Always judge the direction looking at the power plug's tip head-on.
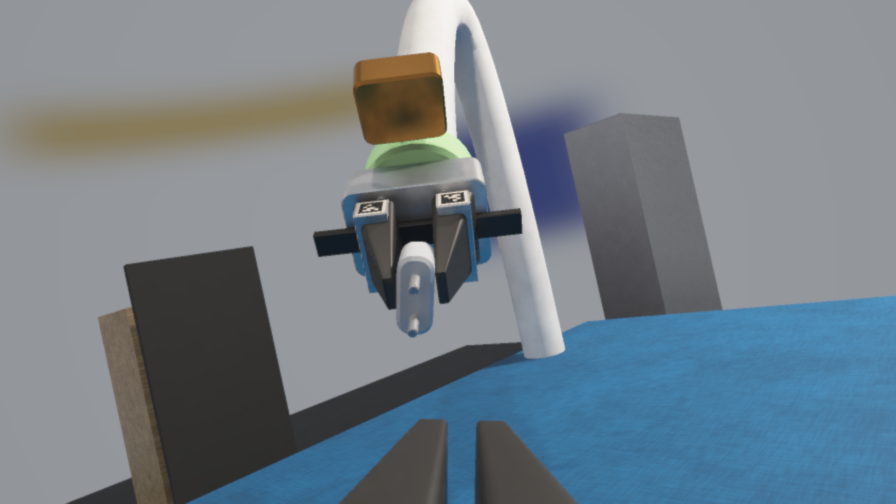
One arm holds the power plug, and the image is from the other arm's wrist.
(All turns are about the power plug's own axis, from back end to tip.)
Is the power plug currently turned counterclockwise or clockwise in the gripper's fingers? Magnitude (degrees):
clockwise, 8.8°

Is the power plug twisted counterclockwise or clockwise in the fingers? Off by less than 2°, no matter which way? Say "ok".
clockwise
